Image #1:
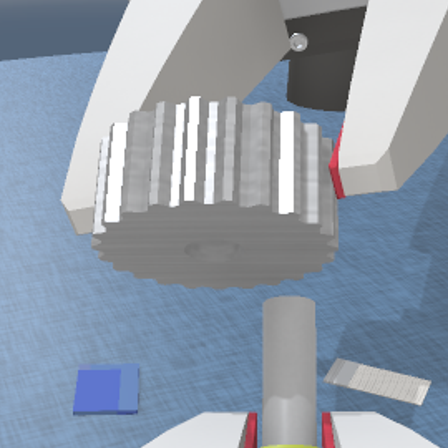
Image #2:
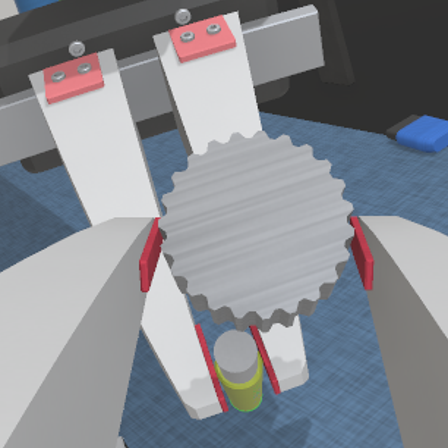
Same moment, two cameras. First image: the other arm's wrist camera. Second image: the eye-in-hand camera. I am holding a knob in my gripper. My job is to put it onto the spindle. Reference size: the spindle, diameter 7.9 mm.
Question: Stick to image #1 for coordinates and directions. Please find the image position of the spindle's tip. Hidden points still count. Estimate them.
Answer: (289, 303)
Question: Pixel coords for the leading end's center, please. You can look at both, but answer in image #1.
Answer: (214, 250)
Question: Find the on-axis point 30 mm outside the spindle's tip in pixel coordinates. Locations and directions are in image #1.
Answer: (290, 129)
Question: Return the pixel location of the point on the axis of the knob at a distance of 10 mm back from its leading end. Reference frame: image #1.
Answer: (217, 183)
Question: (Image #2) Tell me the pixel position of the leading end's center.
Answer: (256, 244)
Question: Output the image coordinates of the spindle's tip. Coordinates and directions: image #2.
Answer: (235, 351)
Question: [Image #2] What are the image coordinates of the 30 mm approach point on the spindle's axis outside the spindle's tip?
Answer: (229, 323)
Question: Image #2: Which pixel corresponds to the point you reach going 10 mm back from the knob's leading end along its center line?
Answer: (256, 228)
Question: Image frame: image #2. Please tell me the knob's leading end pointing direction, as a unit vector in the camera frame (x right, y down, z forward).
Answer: [-0.07, 0.35, 0.93]
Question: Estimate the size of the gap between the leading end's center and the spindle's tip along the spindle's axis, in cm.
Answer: 0.20
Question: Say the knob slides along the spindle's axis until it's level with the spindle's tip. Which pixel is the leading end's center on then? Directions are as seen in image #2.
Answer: (256, 246)
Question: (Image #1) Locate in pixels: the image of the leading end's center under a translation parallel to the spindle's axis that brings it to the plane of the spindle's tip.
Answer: (214, 265)
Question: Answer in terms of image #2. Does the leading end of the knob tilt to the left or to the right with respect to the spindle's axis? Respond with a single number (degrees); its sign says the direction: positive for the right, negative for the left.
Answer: 0
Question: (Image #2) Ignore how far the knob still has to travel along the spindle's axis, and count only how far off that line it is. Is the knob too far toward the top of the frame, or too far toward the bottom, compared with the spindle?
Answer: Too far toward the top
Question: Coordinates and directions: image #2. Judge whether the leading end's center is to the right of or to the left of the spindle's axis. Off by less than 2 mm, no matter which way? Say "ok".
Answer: Right
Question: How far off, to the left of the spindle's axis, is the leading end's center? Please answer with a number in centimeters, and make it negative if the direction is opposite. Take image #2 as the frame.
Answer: -0.34
